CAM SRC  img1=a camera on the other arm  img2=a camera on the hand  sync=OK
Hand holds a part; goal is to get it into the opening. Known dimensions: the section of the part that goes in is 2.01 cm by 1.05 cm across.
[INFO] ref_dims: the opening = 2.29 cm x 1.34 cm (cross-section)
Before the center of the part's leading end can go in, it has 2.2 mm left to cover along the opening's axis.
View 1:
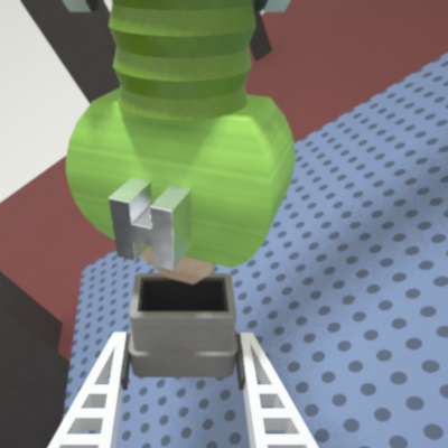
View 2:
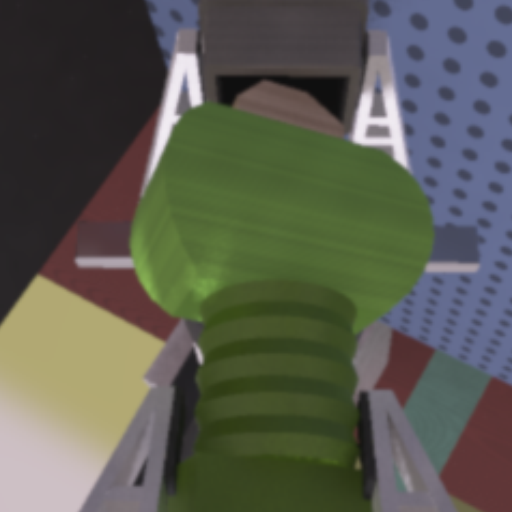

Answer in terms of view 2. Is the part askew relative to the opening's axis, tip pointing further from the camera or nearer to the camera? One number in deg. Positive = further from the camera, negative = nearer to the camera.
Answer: 0
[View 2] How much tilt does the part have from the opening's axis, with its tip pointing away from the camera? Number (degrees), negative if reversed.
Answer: 0
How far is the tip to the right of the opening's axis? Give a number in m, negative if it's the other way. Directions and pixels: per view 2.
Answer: -0.0001
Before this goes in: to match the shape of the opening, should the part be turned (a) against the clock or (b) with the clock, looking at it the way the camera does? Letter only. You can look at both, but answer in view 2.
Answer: a
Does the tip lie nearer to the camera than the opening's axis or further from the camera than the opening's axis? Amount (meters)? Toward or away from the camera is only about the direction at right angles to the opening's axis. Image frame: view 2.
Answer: nearer, 0.0050 m
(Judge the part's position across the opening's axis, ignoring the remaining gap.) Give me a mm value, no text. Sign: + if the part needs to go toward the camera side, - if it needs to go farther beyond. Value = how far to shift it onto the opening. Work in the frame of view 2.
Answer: -5.0
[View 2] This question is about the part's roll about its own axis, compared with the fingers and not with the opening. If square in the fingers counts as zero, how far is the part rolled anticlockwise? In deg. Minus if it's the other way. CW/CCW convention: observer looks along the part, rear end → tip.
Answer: -22
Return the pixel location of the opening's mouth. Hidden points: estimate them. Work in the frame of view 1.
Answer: (183, 293)
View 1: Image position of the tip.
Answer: (182, 276)
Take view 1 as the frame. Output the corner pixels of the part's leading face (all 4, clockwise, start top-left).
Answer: (172, 268), (199, 275), (193, 284), (165, 277)
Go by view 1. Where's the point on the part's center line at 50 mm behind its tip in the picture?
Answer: (182, 60)
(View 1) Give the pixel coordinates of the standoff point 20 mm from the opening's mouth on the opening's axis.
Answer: (183, 229)
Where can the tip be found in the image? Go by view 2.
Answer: (281, 94)
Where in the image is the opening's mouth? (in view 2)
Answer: (281, 103)
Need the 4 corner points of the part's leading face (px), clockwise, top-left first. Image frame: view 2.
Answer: (264, 80), (307, 93), (297, 108), (255, 96)
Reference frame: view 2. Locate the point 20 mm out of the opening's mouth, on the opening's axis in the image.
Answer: (280, 194)
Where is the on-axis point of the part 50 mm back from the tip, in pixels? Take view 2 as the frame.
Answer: (277, 350)
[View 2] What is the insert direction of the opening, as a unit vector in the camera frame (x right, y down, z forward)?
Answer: [0.02, -0.95, 0.30]
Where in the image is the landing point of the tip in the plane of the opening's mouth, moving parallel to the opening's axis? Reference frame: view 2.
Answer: (281, 85)
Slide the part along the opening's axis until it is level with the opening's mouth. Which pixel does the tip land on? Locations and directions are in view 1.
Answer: (182, 282)
